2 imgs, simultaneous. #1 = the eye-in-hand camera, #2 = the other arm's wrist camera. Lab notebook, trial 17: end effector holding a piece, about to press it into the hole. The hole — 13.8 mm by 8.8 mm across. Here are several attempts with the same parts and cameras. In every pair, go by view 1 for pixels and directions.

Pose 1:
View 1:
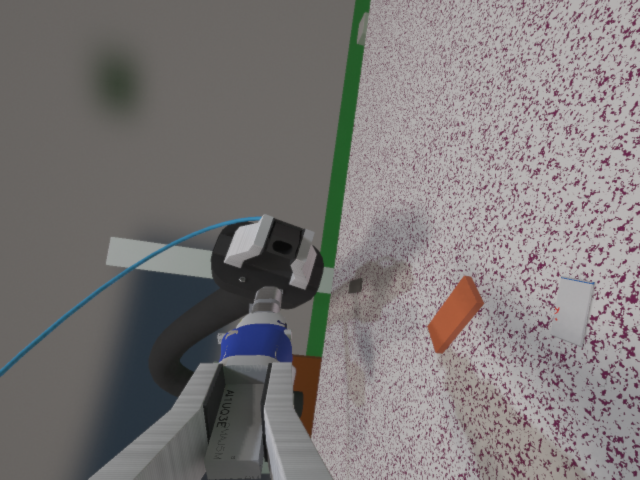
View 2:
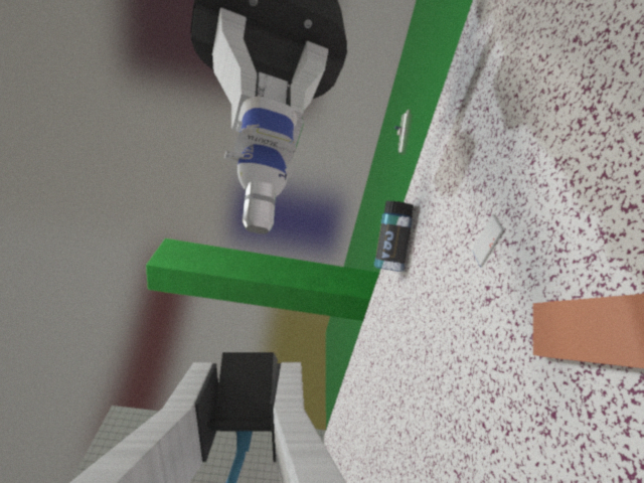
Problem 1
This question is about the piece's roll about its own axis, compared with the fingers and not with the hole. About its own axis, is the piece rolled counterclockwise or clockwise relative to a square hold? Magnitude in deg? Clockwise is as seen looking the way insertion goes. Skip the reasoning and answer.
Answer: 0.0°

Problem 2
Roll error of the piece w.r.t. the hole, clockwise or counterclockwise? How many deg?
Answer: 22.4° counterclockwise

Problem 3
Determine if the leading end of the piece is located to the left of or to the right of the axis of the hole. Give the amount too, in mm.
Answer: 2 mm left

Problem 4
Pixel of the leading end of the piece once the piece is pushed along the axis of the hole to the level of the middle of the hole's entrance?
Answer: (279,246)

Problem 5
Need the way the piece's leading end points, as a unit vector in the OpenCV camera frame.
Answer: [-0.01, -0.43, 0.90]

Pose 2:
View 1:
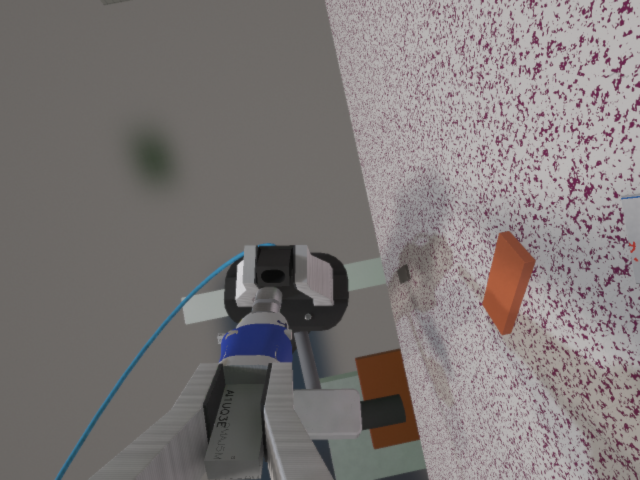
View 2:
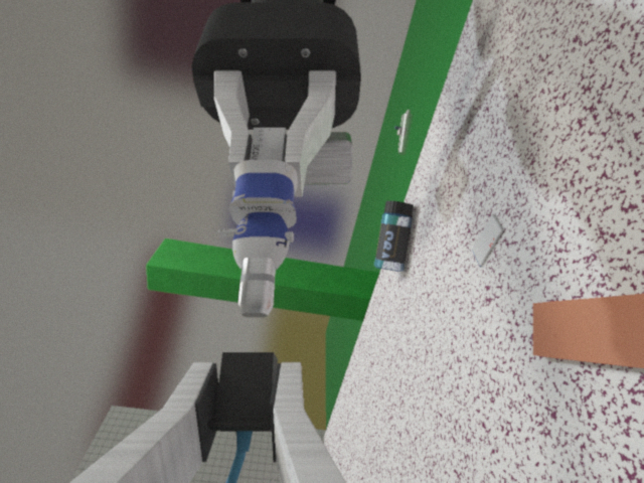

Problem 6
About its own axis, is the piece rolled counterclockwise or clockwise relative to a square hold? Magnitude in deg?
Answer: 0.0°

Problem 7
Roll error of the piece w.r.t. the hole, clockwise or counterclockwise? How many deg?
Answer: 0.0°

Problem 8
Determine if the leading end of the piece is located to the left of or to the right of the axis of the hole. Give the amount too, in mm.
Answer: 0 mm

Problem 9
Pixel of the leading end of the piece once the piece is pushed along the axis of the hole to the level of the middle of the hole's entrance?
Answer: (273,276)

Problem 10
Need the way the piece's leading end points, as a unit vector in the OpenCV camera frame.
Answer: [-0.01, -0.43, 0.90]

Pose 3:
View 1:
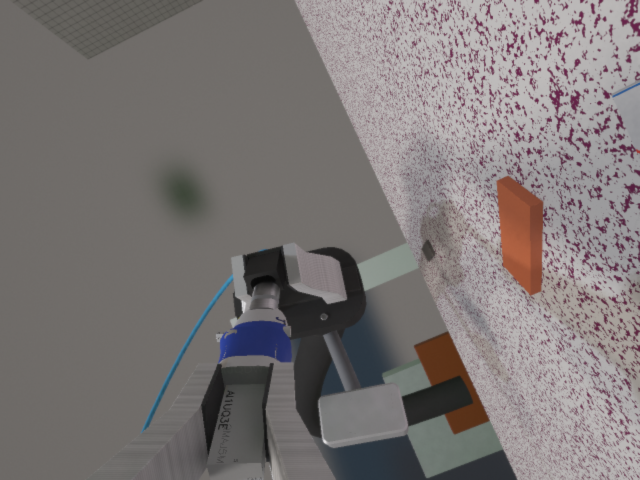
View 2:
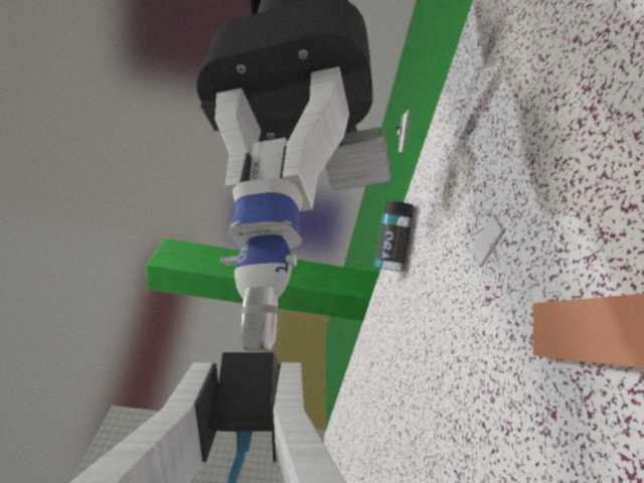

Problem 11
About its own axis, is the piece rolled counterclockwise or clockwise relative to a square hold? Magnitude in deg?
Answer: 0.0°

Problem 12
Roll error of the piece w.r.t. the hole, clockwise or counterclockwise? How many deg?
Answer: 13.9° clockwise

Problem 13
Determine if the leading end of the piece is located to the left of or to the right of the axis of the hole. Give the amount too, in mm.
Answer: 3 mm right

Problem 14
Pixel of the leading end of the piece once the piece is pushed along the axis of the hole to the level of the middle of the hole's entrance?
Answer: (268,284)

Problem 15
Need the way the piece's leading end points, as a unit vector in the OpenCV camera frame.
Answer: [-0.03, -0.47, 0.88]
